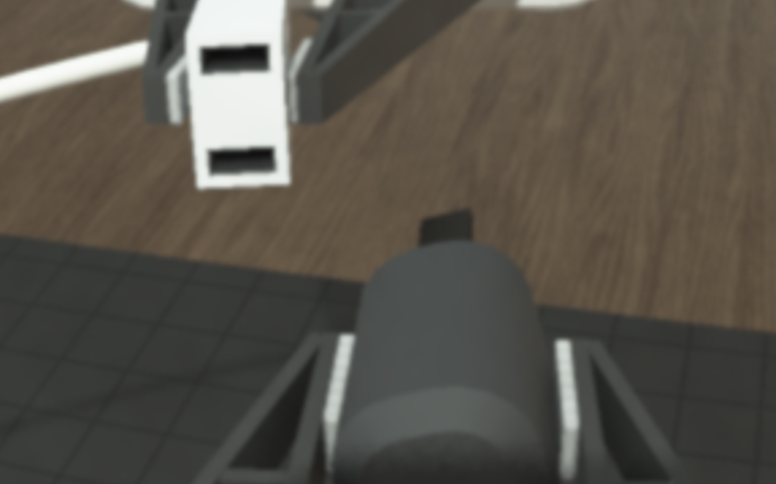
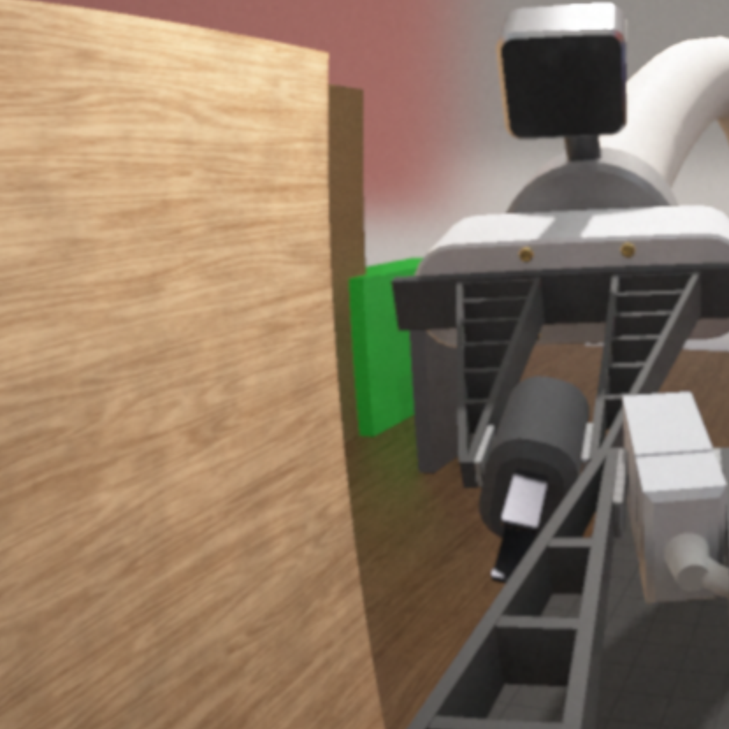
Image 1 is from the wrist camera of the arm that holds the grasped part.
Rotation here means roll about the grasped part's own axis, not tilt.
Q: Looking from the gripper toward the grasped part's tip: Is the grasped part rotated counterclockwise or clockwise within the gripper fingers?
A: counterclockwise
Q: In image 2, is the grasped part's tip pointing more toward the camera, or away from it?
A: toward
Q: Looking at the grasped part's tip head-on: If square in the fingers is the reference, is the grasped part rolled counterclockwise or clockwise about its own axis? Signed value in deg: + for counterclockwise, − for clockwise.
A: -16.2
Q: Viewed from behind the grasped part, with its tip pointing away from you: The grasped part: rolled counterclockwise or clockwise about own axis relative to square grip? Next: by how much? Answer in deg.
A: counterclockwise, 16.2°
